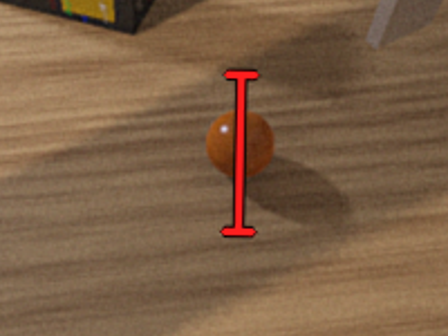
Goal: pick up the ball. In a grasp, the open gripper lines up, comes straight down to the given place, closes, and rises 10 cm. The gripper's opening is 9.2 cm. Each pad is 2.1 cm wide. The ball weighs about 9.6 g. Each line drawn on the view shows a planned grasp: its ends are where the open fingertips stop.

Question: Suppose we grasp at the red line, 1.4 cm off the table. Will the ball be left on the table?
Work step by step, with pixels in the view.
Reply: Open fingertips: [238, 231] and [241, 74]
Way in: clear.
The fingers overlap it by 1.7 cm from their tips.
Width at the pads: 3.0 cm
Once gripped, the pads press on it head-on.
Weight: about 9.6 g
Center of mass: [240, 144], 0.1 cm horizontally from the middle of where it's gripped
The pads can hold that.
Answer: No
